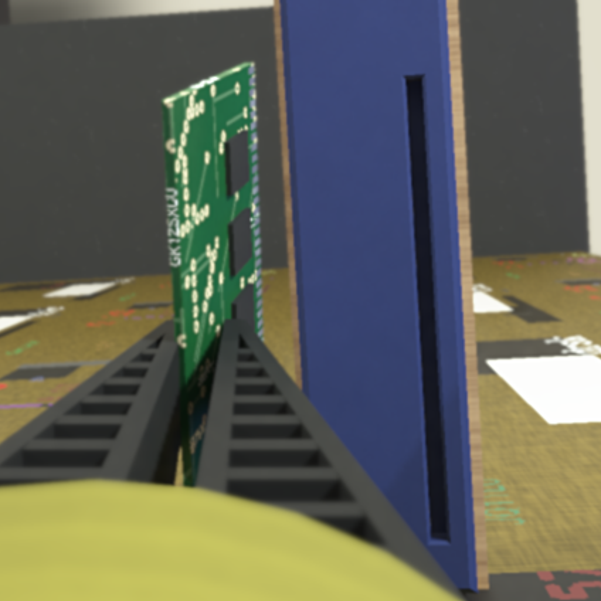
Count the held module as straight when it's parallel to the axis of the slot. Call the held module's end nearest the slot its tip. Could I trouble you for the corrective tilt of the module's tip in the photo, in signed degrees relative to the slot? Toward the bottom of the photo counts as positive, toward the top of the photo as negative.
+13°
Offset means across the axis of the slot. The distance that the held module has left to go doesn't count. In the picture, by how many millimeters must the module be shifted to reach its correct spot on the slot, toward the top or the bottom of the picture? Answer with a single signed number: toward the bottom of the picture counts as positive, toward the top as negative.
+2.3 mm
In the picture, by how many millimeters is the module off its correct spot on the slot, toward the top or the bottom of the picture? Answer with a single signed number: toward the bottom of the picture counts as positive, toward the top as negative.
-2.3 mm
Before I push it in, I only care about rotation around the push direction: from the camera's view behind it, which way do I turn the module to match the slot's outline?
Counterclockwise
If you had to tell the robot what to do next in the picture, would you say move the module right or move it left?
I'd say move it right.
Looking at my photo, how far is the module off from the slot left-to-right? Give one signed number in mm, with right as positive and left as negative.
-31.9 mm
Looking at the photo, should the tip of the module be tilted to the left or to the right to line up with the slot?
To the left.
